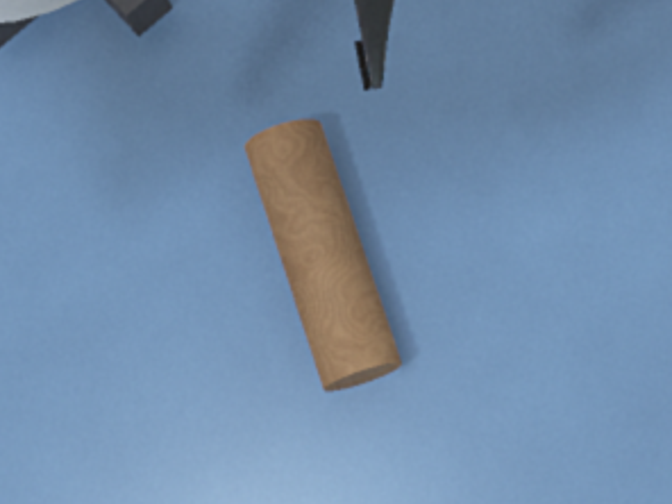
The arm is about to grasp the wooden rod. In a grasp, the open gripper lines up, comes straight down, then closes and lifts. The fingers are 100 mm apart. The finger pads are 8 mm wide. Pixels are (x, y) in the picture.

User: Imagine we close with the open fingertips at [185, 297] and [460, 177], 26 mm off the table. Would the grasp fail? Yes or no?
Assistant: Yes
